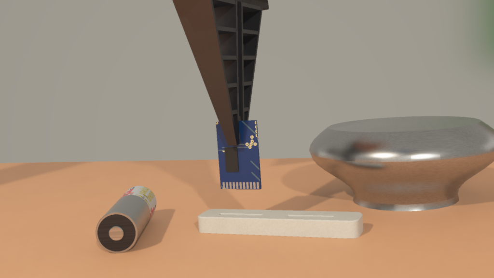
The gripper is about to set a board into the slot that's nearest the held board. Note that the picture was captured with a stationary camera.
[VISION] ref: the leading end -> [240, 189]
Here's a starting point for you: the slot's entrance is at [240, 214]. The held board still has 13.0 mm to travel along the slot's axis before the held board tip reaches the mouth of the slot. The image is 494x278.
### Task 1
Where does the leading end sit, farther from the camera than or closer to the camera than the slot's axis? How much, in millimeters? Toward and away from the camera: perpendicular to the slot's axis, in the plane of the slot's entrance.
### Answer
Unclear from this view: probably between 1.0 mm closer and 10.0 mm farther. A closer look or another angle would help.
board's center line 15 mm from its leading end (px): [239, 162]
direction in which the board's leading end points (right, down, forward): [0.07, 0.99, 0.11]
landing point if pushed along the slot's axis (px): [242, 212]
